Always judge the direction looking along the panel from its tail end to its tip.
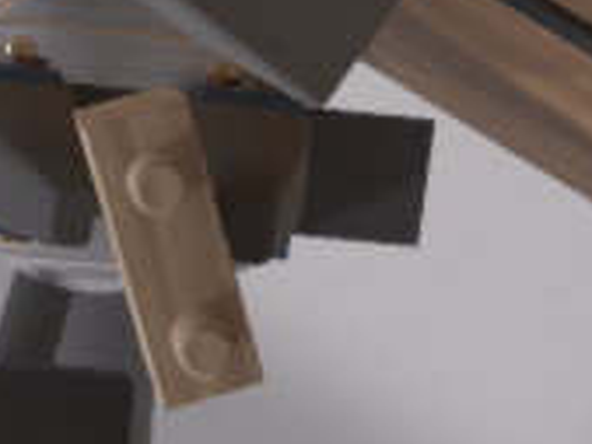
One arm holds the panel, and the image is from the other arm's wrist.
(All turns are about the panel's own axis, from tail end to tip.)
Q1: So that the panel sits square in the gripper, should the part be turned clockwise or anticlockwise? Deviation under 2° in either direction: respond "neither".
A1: anticlockwise

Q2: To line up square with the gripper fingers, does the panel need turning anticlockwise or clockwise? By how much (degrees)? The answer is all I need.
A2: 22° anticlockwise
